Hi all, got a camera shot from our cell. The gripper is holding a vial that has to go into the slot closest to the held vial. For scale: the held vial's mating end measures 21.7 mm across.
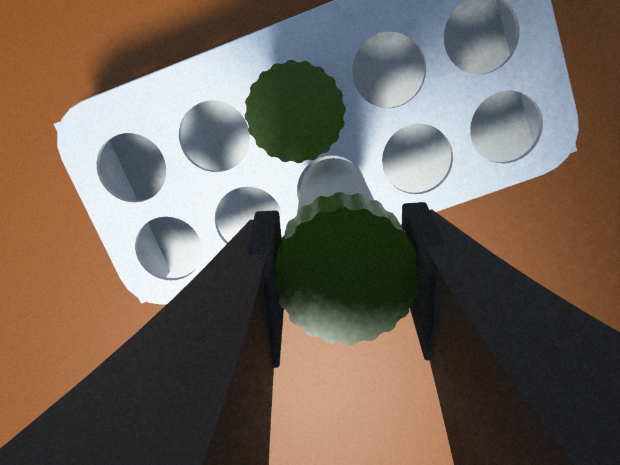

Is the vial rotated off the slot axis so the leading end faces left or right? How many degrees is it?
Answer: 0 degrees
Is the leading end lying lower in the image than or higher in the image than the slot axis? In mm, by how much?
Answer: 3.6 mm higher
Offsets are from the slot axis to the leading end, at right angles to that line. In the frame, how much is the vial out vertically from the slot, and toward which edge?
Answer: 3.6 mm, toward the top edge
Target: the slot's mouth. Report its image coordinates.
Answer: [331, 190]
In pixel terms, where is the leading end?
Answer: [333, 190]
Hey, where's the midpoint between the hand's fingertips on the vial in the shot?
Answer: [341, 245]
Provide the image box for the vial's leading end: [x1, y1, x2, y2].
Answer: [303, 161, 362, 218]
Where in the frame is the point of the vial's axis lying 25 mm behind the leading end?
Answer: [335, 207]
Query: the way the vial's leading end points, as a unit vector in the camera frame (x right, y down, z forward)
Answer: [0.01, -0.27, 0.96]
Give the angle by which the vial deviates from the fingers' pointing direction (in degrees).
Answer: 11
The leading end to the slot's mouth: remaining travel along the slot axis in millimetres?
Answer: Hard to tell when looking along the axis: probably 3 to 24 mm. A side view would help.
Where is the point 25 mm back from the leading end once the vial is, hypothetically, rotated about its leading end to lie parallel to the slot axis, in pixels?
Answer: [335, 207]
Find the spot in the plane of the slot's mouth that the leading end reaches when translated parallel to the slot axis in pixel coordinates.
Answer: [331, 180]
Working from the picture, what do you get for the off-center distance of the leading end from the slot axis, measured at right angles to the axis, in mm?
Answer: 3.6
